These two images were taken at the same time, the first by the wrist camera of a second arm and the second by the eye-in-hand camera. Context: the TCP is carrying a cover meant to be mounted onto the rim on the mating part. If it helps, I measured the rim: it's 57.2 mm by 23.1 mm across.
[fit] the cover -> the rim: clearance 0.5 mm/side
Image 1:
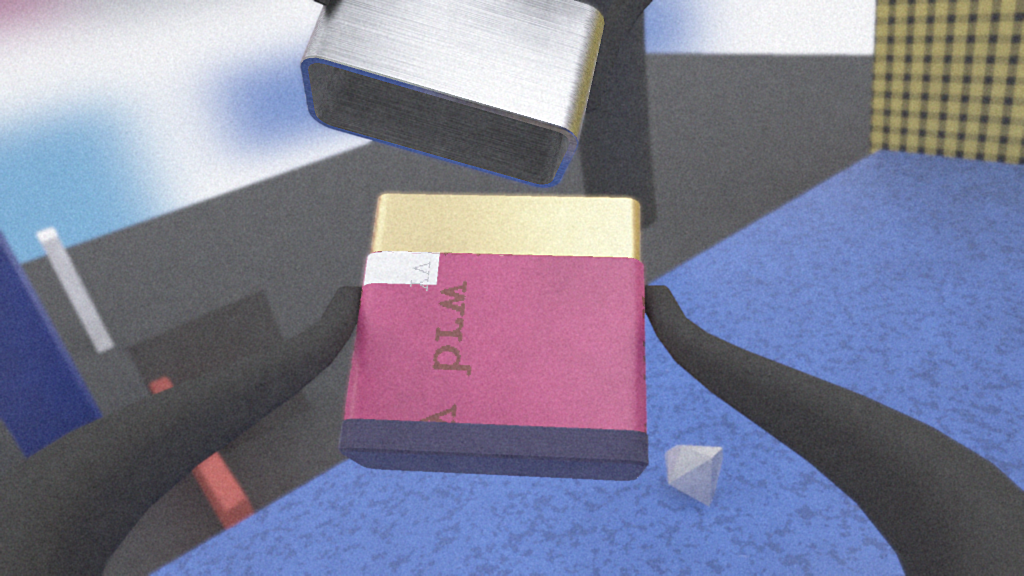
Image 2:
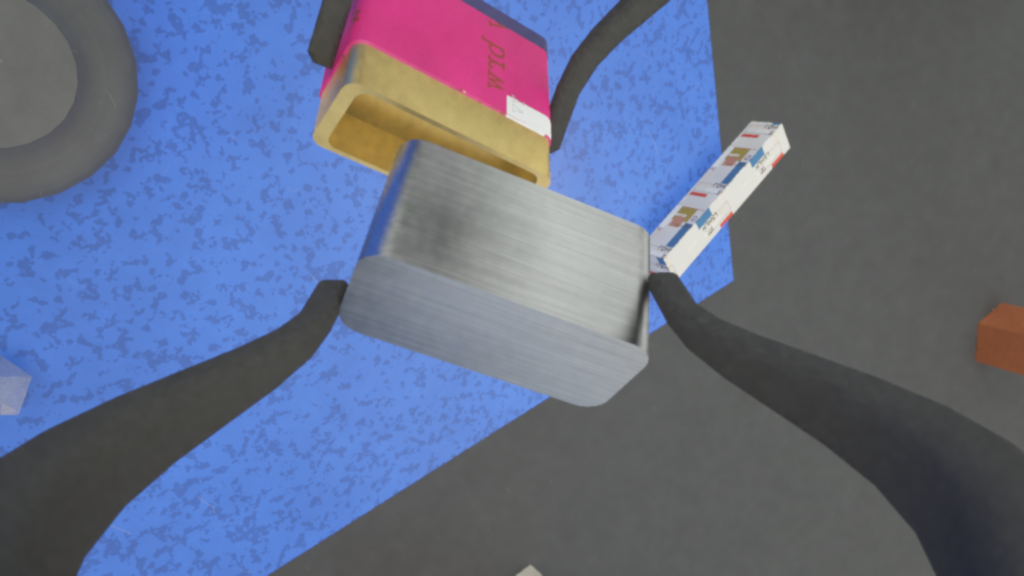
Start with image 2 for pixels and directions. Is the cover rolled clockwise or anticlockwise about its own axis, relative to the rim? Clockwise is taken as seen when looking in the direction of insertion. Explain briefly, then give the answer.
Across its leading end, its midline runs from [388, 174] to [629, 267]
Matched to the rim, that would run from [399, 154] to [613, 281]
So it's rolled about 13° anticlockwise
Answer: Anticlockwise
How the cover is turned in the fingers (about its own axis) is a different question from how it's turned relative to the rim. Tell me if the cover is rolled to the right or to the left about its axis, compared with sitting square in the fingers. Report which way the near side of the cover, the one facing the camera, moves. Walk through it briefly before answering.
Across its leading end, its midline runs from [388, 174] to [629, 267]
Square in the fingers, that would run from [385, 210] to [646, 235]
So it's rolled about 22° to the right
Answer: Right
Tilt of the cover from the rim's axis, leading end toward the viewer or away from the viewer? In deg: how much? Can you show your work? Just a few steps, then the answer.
If it were straight, the cover would be seen about 51° from end-on
It's seen about 46° from end-on
Its back end leans 51 - 46 = 5° toward the viewer, so its leading end points away from the viewer
Answer: Away, 5°
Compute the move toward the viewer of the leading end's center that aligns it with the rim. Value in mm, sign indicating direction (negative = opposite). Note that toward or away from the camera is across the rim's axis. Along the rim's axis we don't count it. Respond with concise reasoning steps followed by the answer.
Image 2: leading end at [513, 222], rim at [436, 161]
Image 1: leading end at [437, 128], rim at [509, 221]
Let g be the gap along the axis, d the offset away from image 2's camera, and s the offset to the right in image 2
s ≈ 19.3 mm
In image 2 it looks 12.4 mm out along the axis: 0.73 g + 0.69 d - 0.05 s = 12.4
In image 1 it looks 19.9 mm out along the axis: 0.89 g - 0.42 d + 0.2 s = 19.9
Solving: g = 18.1 mm, d = 0.2 mm
Answer: +0.2
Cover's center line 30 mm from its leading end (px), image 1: [469, 25]
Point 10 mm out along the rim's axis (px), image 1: [511, 183]
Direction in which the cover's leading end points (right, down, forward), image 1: [-0.22, 0.91, -0.36]
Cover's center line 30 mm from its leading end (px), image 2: [495, 324]
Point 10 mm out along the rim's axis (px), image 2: [433, 191]
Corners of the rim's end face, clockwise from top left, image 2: [348, 78], [556, 180], [505, 226], [308, 141]
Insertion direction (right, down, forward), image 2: [0.00, -0.83, 0.55]
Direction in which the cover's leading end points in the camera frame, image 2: [0.13, -0.77, 0.63]
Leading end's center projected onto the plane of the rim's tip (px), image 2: [513, 165]
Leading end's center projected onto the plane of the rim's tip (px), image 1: [430, 198]
